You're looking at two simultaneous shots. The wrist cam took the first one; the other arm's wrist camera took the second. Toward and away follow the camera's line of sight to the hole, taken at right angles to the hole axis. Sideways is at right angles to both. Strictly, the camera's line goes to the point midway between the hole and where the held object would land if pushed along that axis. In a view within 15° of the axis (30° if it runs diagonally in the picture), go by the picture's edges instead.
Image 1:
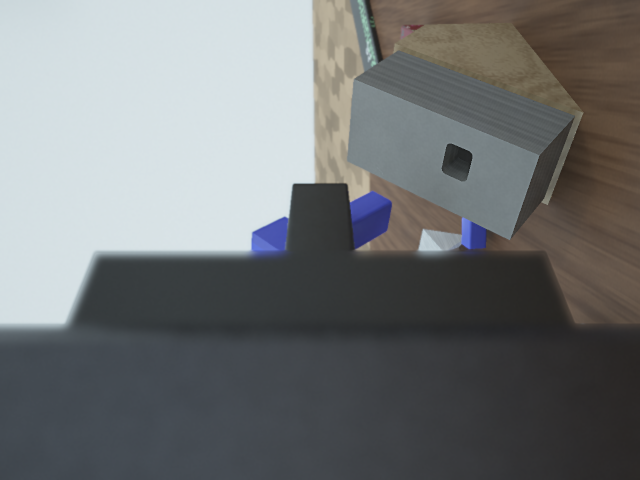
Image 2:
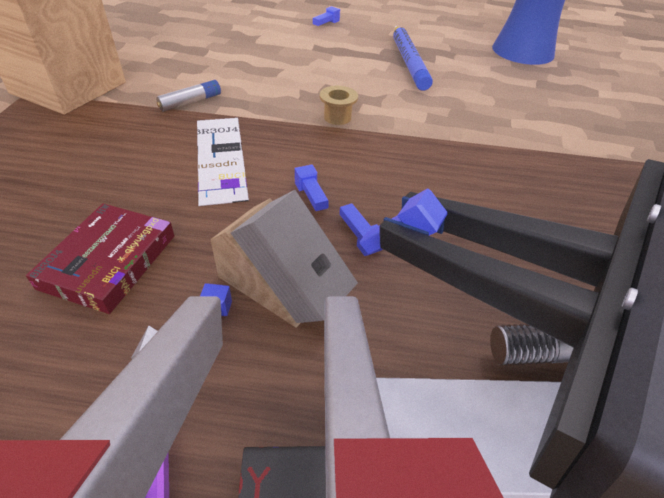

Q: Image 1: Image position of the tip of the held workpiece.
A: (378, 211)

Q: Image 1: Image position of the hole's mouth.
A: (456, 162)

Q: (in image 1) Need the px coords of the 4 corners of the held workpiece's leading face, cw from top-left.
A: (370, 189), (392, 201), (386, 233), (365, 220)

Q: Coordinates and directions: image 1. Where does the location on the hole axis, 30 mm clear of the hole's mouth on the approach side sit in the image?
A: (385, 229)

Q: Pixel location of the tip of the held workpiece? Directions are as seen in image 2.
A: (368, 242)

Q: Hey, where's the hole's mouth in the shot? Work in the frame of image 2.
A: (321, 264)

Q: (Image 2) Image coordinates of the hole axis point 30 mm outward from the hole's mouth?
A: (370, 252)

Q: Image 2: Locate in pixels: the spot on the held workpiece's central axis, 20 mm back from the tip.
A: (409, 221)

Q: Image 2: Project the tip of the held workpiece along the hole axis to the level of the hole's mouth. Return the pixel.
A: (321, 255)

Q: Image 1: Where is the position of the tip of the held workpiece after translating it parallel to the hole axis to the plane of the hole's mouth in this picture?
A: (448, 149)

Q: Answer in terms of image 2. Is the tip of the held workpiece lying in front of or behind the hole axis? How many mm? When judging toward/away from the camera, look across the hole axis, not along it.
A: 1.3 mm behind

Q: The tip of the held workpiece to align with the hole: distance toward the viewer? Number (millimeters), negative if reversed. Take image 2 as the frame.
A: 1.3

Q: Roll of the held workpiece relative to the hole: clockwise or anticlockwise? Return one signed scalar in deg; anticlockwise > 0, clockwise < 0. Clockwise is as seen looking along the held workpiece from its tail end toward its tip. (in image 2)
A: 3

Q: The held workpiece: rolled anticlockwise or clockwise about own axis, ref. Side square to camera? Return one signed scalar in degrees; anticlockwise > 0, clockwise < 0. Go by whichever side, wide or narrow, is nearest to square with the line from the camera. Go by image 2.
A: 18

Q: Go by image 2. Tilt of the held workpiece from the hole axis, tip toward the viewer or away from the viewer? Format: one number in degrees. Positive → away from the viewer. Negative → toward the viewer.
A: -5

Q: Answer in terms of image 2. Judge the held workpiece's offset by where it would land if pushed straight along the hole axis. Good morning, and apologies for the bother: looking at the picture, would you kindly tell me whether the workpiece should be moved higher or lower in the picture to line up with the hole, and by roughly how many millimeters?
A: Lower, by 3.5 mm
